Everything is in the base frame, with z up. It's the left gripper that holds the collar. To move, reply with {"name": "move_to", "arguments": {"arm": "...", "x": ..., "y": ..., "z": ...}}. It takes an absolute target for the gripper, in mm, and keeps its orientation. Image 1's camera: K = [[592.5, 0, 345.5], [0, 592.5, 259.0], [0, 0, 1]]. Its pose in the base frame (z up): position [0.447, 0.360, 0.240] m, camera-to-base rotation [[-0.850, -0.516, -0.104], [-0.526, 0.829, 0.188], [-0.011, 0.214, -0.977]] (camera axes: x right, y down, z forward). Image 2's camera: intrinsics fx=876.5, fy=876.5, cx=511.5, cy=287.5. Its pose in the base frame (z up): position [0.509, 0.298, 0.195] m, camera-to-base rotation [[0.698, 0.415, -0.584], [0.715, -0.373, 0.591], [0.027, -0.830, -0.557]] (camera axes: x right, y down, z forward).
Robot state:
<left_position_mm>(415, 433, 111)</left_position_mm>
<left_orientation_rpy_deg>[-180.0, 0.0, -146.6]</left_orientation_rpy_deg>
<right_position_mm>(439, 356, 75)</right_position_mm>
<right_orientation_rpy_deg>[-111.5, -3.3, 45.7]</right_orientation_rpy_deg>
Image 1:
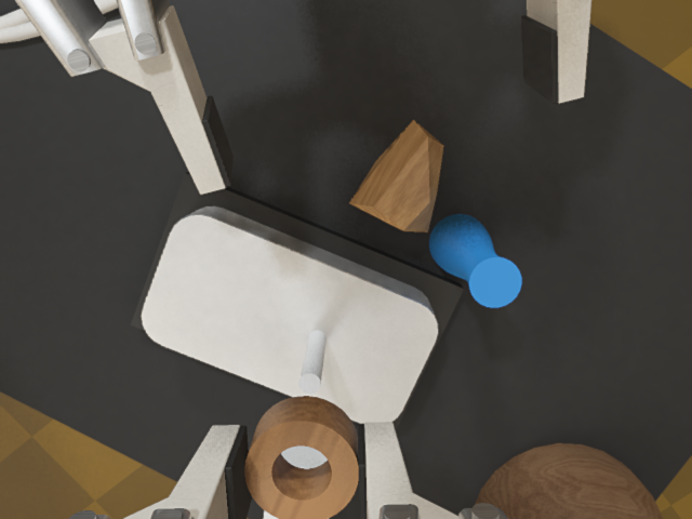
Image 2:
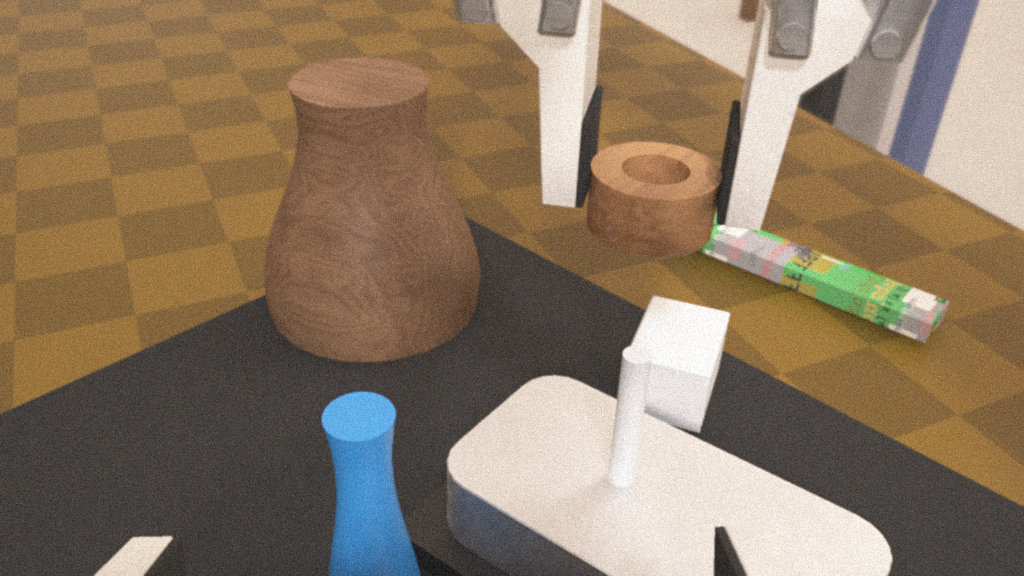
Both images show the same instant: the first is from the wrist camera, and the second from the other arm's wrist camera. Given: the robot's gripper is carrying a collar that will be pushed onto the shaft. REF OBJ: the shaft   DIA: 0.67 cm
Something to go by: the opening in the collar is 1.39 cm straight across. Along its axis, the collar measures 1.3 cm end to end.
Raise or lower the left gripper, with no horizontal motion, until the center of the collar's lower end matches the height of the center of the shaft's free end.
{"name": "move_to", "arguments": {"arm": "left", "x": 415, "y": 433, "z": 78}}
